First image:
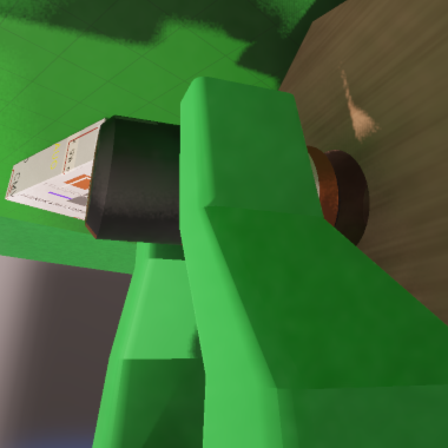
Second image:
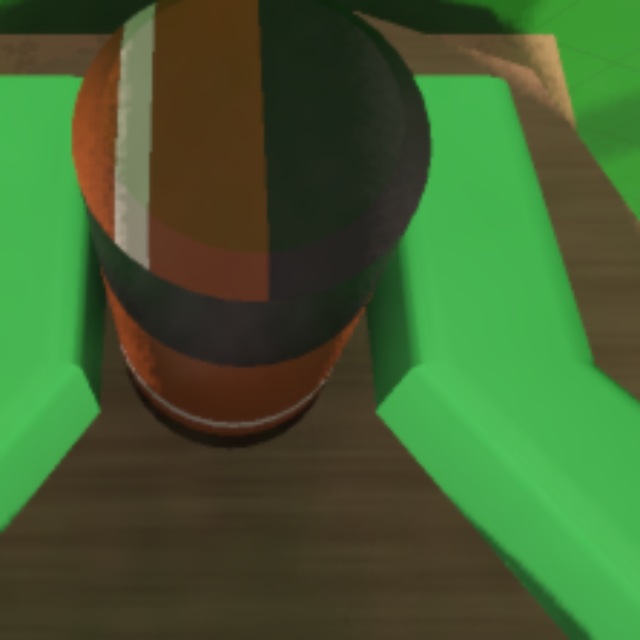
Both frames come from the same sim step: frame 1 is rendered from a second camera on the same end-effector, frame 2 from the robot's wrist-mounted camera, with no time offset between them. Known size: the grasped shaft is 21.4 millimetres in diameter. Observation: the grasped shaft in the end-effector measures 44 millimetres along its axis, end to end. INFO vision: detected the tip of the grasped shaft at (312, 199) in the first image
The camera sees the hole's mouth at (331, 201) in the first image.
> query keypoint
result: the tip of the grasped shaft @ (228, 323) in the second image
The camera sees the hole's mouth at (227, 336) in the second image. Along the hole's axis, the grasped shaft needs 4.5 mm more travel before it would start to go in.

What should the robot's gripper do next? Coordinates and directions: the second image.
It's lined up and straight, so push it straight in.
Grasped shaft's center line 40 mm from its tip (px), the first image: (115, 176)
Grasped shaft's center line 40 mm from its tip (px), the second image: (249, 139)
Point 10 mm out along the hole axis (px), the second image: (230, 307)
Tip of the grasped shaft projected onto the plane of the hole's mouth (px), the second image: (227, 336)
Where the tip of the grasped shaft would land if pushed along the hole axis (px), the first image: (331, 201)
